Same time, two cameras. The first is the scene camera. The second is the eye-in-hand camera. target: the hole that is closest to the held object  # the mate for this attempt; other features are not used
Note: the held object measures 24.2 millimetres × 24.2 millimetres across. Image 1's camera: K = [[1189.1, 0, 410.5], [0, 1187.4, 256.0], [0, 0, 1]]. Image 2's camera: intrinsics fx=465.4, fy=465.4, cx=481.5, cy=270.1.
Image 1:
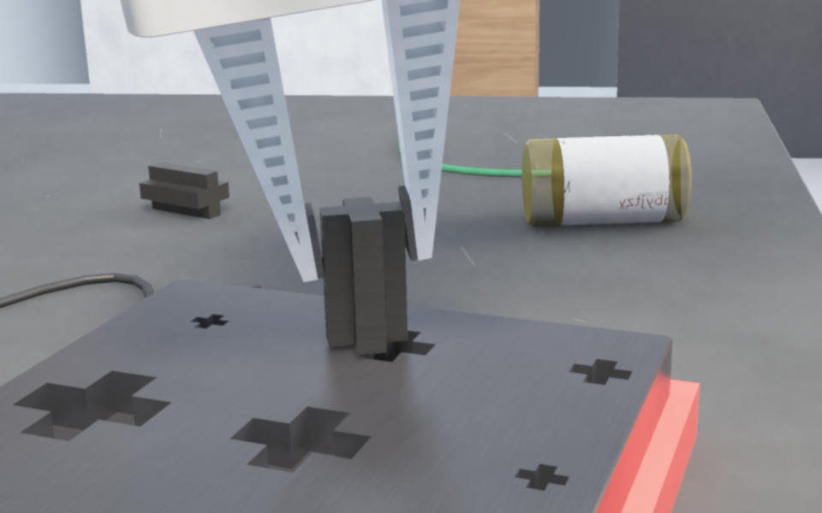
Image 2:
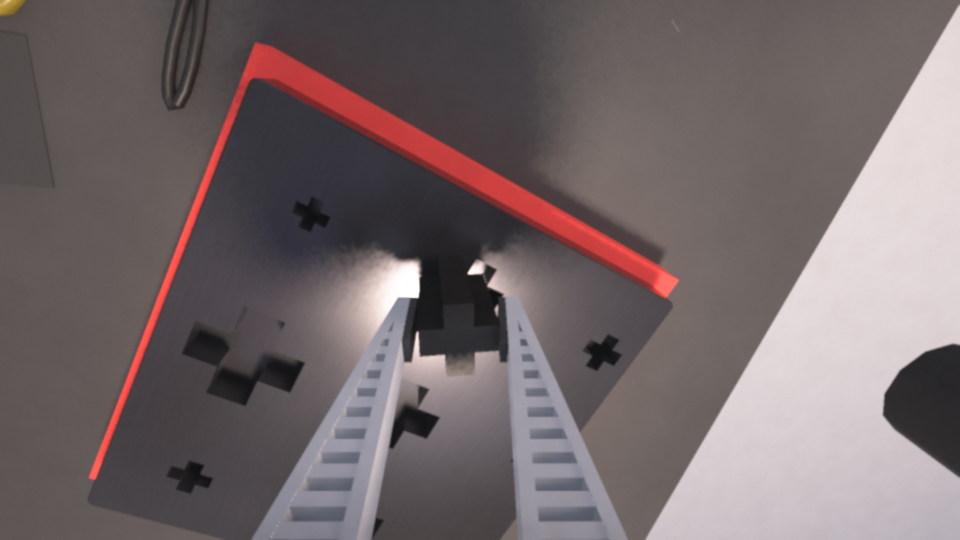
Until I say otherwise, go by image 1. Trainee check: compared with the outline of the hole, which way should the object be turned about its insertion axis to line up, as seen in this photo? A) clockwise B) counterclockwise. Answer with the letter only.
A

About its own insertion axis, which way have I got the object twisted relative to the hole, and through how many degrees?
Counterclockwise, through 30.5 degrees.

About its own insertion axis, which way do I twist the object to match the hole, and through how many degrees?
Clockwise, through 30.5 degrees.

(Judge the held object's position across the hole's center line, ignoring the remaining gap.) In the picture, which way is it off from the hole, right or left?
left

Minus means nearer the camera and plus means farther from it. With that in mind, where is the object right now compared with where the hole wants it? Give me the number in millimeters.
+2.3 mm

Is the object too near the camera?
No

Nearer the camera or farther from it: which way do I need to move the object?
Nearer the camera.
